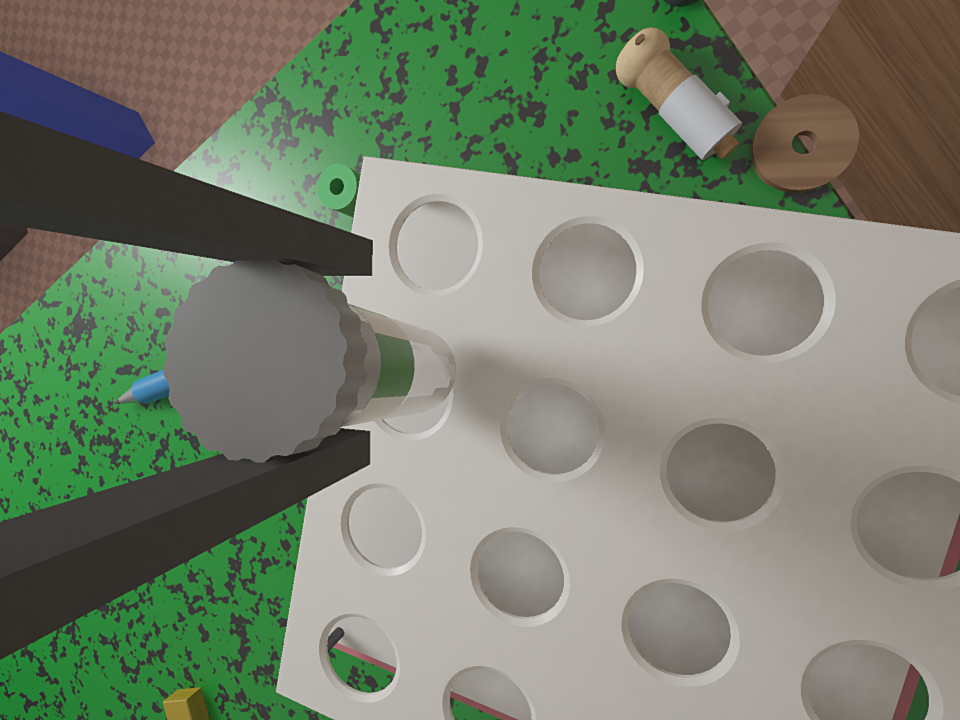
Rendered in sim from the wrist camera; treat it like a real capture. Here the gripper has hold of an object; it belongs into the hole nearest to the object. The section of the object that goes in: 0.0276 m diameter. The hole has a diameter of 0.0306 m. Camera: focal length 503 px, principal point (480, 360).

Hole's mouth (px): (407, 392)
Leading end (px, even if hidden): (416, 370)
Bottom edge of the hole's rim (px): (417, 434)
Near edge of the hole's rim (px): (446, 382)
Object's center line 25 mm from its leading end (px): (386, 368)
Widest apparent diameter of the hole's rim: 86 px
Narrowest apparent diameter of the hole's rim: 78 px
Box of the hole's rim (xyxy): [368, 349, 447, 434]
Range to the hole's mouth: 18.1 cm
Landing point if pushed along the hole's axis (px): (429, 368)
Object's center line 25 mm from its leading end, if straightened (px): (380, 377)
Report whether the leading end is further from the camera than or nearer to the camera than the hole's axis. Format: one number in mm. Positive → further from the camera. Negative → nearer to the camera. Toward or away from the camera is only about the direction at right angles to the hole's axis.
-10.4
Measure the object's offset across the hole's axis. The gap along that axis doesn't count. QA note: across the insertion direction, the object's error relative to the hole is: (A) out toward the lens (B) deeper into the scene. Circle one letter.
A
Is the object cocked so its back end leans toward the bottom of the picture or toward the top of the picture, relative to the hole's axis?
Up
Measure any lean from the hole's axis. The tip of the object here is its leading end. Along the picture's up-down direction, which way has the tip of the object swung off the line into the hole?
Downward
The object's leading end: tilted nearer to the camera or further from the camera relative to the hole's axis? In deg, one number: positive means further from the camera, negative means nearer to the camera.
6
